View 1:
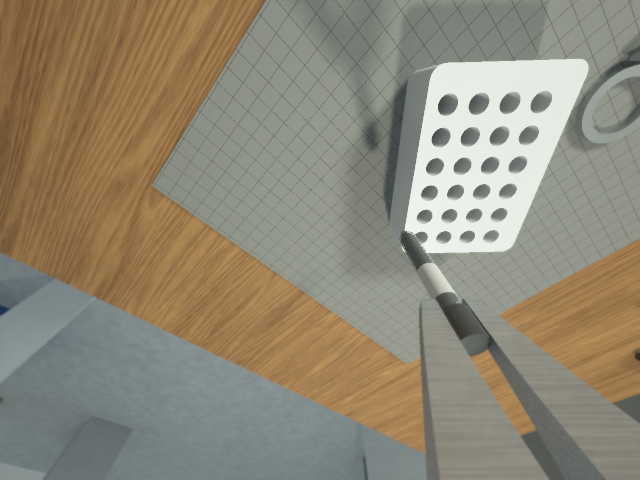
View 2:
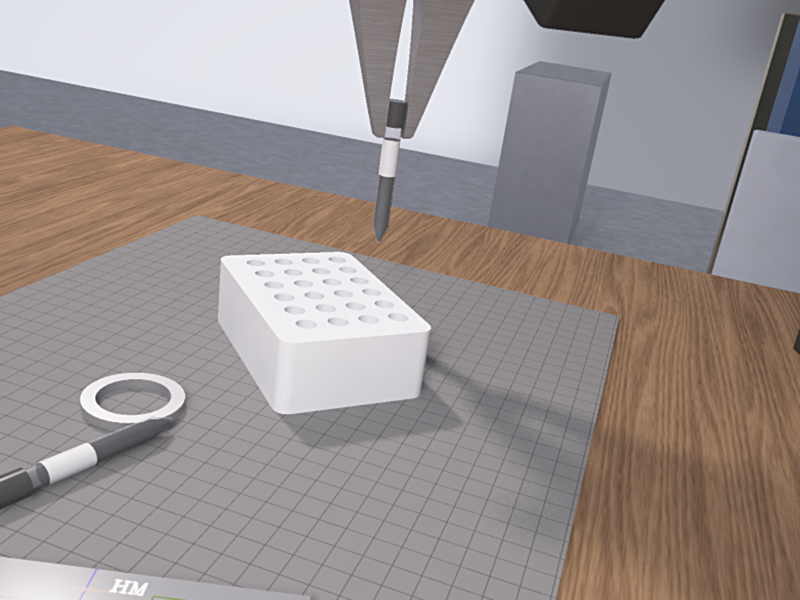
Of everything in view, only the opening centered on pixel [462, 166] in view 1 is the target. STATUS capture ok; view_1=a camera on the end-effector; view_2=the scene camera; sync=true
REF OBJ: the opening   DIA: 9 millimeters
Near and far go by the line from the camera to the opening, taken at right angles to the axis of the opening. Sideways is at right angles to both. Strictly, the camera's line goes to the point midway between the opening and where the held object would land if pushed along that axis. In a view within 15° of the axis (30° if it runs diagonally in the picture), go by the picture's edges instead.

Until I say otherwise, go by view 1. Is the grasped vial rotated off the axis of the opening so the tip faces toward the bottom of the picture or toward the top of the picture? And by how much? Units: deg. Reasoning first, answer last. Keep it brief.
Tip at [403, 231]
50 mm back along its center line: [444, 299]
If it were straight, that would be at [444, 299]
The difference has a component of 0.0 px toward the top of the picture
At about 2.86 px/mm, that's 0.0 / 2.86 = 0.0 mm
Its back end leans asin(0.0 / 50) = 0° that way
So: 0°
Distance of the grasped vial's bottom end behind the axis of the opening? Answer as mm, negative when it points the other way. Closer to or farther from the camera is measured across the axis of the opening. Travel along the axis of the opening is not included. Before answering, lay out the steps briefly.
View 1: tip at [403, 231], opening at [462, 166]
View 2: tip at [378, 242], opening at [343, 293]
Let g be the gap along the axis, d the offset away from view 1's camera, and s the offset downward in view 1
s ≈ 42.0 mm
In view 1 it looks -5.4 mm out along the axis: 0.53 g + 0.82 d - 0.23 s = -5.4
In view 2 it looks 27.2 mm out along the axis: 0.93 g + 0.1 d + 0.36 s = 27.2
Solving: g = 13.4 mm, d = -3.4 mm
So: -3.4
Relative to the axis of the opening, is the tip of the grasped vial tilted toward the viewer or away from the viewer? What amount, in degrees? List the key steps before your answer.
If it were straight, the grasped vial would be seen about 33° from end-on
It's seen about 33° from end-on
Its back end leans 33 - 33 = 0°
So: 0°
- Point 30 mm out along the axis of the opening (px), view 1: [499, 184]
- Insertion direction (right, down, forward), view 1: [0.00, -0.50, 0.86]
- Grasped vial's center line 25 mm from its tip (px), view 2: [384, 192]
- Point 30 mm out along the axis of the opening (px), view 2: [350, 230]
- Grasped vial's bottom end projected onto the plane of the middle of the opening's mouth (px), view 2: [375, 267]
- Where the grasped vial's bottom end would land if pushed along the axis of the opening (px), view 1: [396, 220]
